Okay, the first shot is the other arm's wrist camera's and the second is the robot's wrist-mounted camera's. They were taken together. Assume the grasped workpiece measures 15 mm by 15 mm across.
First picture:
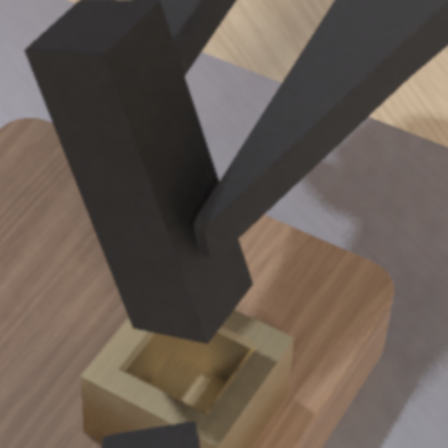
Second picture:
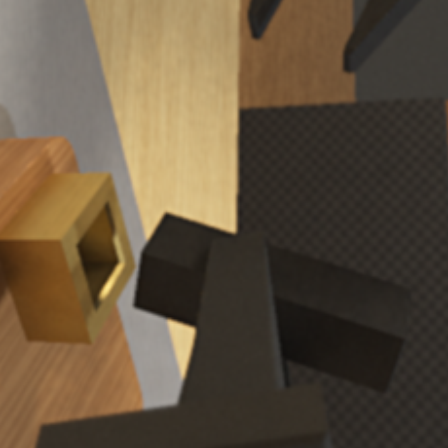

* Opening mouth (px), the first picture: (188, 356)
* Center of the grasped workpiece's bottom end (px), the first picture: (193, 307)
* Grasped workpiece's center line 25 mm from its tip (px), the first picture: (149, 185)
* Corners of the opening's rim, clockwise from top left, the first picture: (173, 307), (251, 345), (205, 409), (125, 368)
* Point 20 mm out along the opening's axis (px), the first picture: (191, 278)
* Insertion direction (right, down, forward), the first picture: [0.02, 0.74, 0.67]
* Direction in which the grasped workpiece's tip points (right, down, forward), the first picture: [0.30, 0.82, 0.48]
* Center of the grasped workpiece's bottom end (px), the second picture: (148, 258)
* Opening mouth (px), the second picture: (102, 254)
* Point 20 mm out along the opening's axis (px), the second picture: (186, 255)
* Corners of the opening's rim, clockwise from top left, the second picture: (107, 205), (123, 262), (96, 306), (78, 246)
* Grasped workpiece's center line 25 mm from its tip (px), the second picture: (260, 294)
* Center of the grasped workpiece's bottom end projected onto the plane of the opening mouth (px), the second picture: (100, 257)
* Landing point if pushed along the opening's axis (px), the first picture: (192, 352)
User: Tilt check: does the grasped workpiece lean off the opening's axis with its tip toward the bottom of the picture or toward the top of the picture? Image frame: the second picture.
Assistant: Up
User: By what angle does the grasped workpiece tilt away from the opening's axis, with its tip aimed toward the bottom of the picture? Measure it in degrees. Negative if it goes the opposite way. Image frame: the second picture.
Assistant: -17
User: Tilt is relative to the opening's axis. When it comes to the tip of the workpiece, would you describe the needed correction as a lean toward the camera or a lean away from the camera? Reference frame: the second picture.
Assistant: Away
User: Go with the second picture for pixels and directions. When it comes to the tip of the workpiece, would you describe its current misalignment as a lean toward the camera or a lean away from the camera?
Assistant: Toward
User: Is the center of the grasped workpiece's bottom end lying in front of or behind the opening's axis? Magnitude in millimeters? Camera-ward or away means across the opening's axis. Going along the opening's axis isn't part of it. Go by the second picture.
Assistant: 0.9 mm in front
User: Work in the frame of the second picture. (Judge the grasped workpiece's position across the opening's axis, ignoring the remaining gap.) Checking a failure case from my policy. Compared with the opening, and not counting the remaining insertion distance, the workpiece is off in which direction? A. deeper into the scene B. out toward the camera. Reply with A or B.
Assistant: B
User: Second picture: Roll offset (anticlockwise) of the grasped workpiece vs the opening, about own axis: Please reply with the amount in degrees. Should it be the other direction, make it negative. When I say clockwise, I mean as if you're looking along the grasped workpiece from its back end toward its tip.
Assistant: 0
